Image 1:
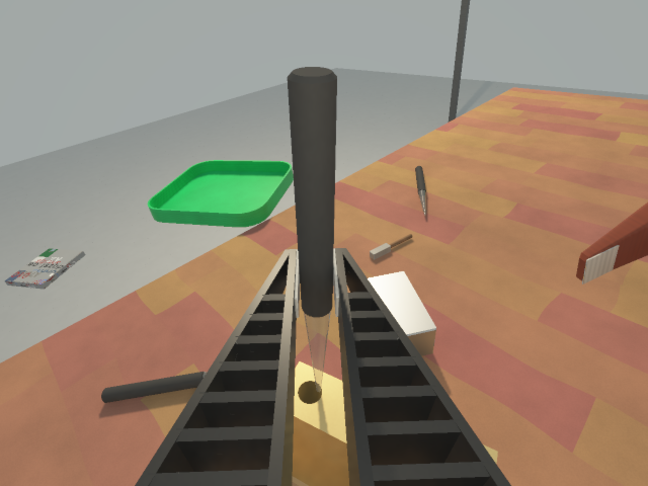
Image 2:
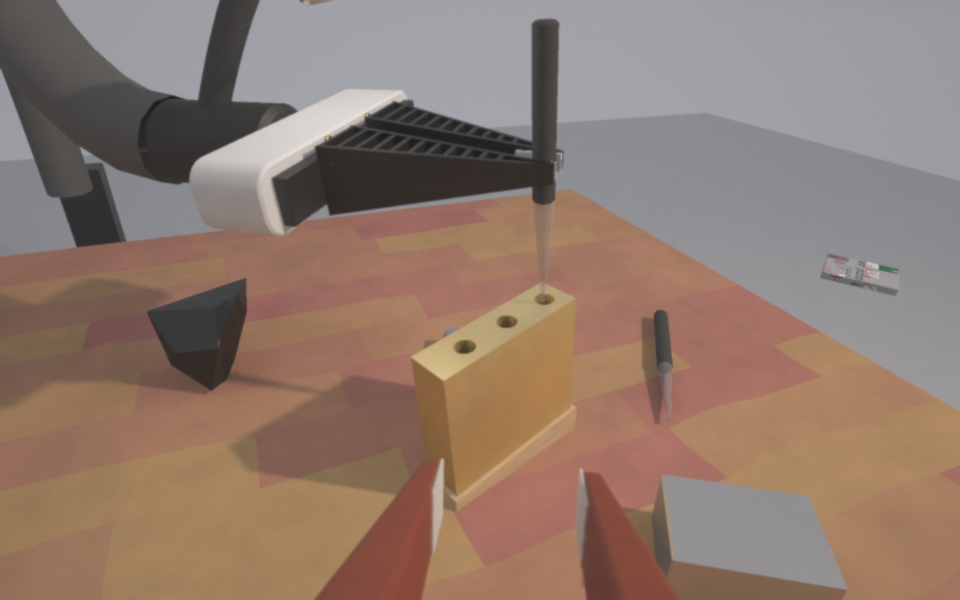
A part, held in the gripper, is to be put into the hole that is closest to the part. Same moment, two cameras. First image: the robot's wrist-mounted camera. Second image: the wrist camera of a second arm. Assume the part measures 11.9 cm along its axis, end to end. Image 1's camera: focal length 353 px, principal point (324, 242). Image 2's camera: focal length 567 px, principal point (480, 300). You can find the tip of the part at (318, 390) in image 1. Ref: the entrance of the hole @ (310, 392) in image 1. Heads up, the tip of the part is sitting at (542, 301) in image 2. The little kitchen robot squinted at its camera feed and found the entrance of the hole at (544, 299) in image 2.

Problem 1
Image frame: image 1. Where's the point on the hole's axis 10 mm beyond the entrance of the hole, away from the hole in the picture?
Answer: (309, 378)
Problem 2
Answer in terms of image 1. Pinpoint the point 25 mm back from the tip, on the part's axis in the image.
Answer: (318, 354)
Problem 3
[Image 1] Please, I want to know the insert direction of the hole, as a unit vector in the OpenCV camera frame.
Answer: [0.00, 0.78, 0.63]
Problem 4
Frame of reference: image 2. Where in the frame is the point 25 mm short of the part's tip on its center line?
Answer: (543, 254)
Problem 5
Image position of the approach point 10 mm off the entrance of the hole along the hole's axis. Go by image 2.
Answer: (544, 281)
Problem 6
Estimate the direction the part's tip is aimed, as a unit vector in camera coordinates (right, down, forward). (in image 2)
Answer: [0.05, 0.84, 0.55]
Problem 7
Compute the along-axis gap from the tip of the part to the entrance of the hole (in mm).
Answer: 1.2
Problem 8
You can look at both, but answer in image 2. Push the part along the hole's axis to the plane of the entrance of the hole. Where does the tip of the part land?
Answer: (542, 303)
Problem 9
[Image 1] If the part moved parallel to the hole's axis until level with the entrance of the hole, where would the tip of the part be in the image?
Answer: (318, 391)
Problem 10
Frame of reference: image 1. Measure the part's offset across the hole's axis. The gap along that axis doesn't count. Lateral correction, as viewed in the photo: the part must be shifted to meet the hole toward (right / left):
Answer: Left
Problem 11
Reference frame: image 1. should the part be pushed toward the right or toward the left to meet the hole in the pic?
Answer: toward the left
